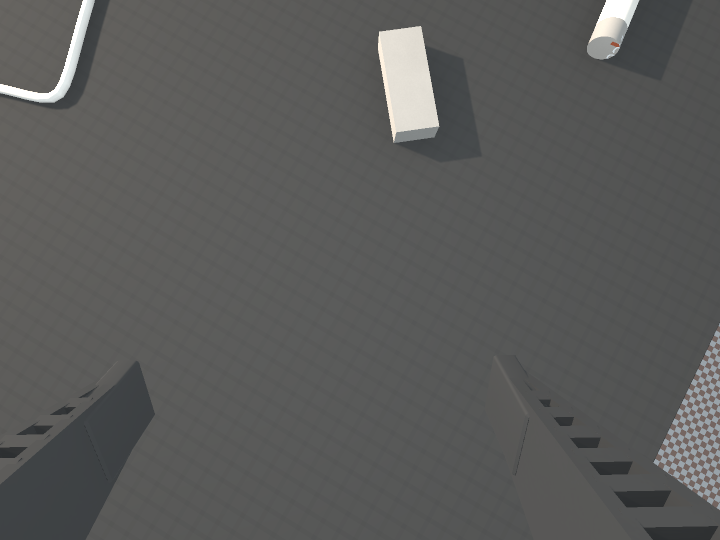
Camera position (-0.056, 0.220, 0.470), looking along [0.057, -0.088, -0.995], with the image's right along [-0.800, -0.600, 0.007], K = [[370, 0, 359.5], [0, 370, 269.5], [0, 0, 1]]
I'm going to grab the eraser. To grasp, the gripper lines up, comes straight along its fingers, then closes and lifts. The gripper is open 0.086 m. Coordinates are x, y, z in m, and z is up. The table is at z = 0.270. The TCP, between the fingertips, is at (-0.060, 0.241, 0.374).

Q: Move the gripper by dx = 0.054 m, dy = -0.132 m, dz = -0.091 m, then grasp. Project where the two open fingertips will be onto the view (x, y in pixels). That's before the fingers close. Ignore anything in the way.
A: (326, 87) and (485, 86)

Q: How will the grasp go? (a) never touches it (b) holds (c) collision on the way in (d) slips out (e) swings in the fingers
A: b

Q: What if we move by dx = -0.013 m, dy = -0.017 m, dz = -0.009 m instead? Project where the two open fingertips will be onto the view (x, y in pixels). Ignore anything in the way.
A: (241, 359) and (547, 355)

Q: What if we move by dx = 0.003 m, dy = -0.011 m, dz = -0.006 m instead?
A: (177, 341) and (493, 337)
